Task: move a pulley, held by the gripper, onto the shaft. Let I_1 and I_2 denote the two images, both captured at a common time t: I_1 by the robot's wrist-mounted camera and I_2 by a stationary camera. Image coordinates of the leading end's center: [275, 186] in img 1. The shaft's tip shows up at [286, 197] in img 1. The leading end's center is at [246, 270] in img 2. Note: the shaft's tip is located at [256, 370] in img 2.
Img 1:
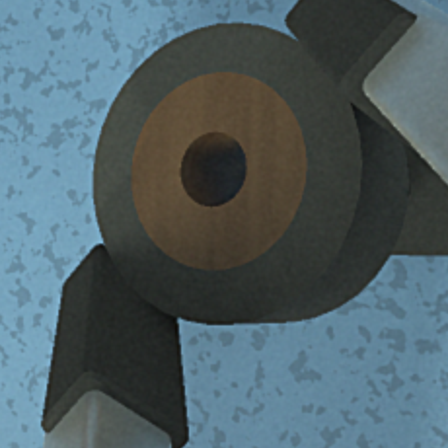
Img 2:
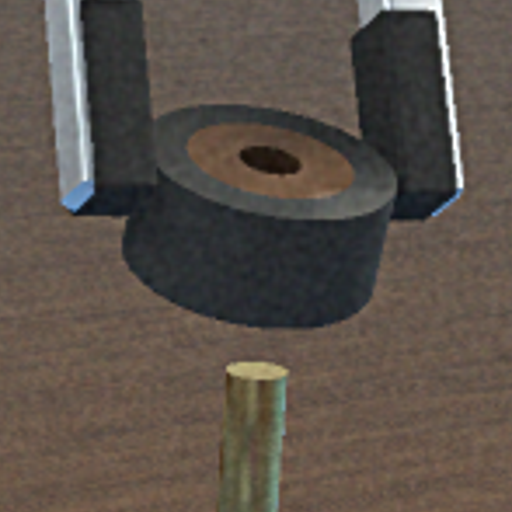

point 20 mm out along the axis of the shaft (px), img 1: [254, 200]
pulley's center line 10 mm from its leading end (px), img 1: [243, 177]
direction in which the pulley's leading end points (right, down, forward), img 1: [0.58, 0.18, 0.79]
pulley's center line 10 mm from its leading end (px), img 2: [259, 211]
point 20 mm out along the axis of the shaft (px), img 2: [266, 241]
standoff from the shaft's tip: 15.6 mm
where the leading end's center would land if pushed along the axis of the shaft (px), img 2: [239, 371]
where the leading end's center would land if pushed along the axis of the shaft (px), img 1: [298, 185]

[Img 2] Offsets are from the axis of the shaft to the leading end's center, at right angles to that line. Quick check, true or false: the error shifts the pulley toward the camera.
True

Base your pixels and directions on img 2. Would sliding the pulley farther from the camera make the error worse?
No

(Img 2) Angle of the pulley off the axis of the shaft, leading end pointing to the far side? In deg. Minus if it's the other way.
+11

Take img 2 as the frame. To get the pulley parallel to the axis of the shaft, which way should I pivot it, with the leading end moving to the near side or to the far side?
near side

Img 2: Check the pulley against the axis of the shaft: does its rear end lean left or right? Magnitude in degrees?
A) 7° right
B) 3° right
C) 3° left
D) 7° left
A

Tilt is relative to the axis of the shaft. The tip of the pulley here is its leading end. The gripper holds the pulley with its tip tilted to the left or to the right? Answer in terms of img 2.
The tip is tilted to the left.
